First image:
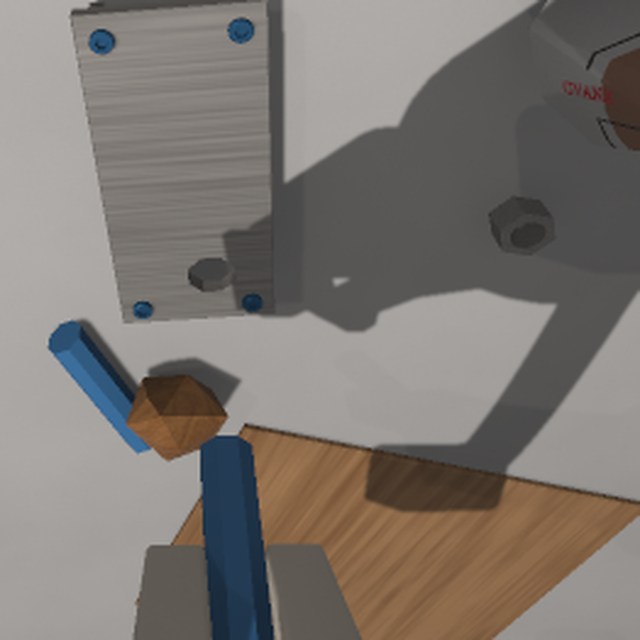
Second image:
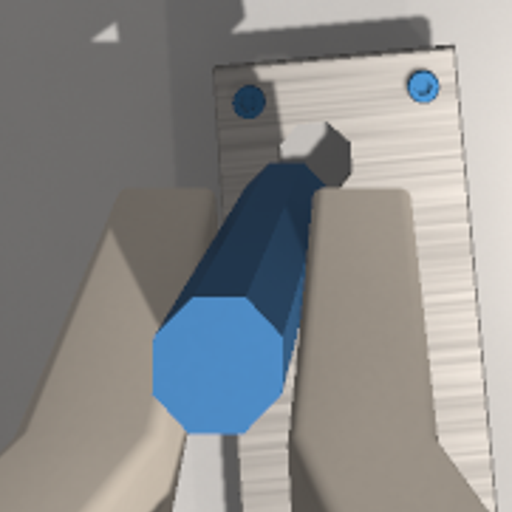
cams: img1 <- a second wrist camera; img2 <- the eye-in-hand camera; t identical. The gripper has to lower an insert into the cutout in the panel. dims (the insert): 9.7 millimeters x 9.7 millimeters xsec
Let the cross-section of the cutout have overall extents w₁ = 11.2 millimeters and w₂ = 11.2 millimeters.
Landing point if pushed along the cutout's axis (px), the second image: [313, 140]
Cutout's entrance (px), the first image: [211, 275]
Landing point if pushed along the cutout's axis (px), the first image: [212, 284]
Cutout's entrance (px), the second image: [315, 160]
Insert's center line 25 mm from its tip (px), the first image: [238, 610]

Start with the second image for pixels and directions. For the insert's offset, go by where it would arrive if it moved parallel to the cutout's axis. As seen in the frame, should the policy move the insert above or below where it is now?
Below

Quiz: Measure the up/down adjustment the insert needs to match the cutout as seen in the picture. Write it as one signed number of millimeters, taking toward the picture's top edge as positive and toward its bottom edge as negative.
-3.0 mm

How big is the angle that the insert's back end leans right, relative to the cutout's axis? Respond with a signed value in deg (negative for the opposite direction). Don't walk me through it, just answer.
0
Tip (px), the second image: [286, 204]

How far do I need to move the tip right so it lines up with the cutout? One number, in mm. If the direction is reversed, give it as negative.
0.3

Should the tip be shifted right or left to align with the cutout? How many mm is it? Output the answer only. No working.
Right, 0.3 mm
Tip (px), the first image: [225, 451]
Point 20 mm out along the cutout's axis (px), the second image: [303, 190]
